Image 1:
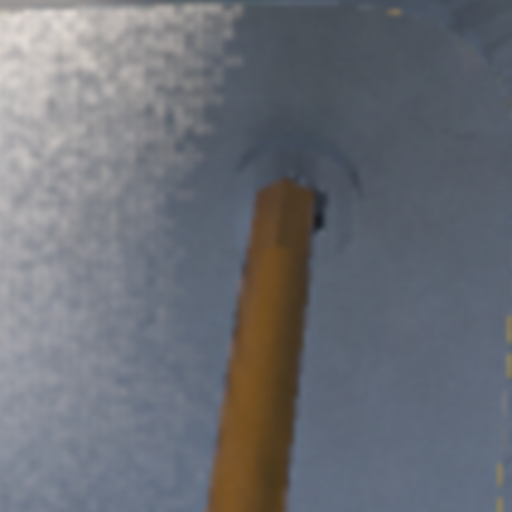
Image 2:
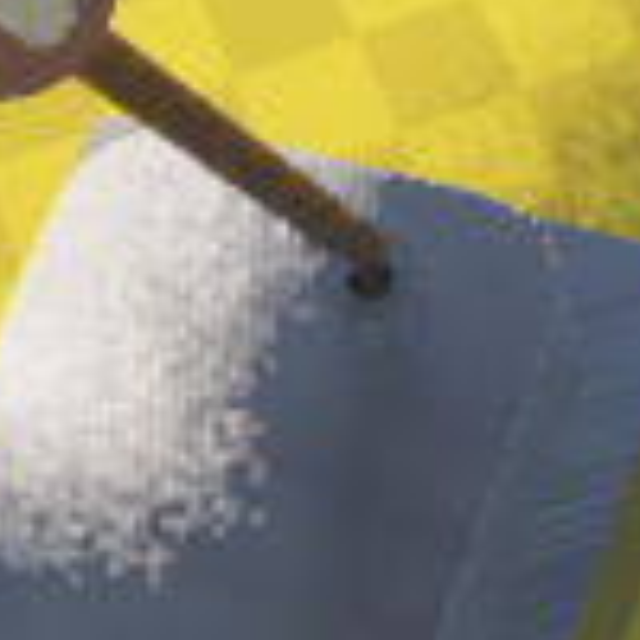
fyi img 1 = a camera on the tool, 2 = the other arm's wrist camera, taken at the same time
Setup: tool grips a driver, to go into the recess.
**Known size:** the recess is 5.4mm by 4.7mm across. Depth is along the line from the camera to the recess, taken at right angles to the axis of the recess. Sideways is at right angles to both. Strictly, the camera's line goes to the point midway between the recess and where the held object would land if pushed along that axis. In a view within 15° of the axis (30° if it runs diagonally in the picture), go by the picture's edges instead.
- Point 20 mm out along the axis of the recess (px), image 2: (335, 172)
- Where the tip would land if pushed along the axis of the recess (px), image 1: (287, 193)
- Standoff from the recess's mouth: 3 mm
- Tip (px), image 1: (286, 202)
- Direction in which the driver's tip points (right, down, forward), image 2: [0.07, 0.16, 0.99]
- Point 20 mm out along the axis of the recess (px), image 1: (284, 279)
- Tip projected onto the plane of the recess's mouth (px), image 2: (371, 264)
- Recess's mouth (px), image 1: (292, 210)
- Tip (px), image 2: (367, 250)

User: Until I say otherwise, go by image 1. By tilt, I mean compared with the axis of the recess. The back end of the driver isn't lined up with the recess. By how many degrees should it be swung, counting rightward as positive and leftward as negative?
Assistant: +2°

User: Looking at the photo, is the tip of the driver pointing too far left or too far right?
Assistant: It's pointing too far right.
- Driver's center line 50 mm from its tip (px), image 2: (188, 122)

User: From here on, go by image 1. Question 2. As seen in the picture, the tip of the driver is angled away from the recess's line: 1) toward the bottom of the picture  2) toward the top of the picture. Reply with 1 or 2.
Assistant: 2

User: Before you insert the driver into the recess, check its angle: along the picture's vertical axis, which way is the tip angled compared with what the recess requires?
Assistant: Up

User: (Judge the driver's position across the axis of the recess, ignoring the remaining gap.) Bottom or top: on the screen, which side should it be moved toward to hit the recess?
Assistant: bottom
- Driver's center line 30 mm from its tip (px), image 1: (254, 448)

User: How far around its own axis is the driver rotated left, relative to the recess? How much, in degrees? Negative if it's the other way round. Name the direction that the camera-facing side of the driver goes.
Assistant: 1
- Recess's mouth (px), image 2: (371, 277)

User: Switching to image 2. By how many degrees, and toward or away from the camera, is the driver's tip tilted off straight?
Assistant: 14 degrees, away from the camera.
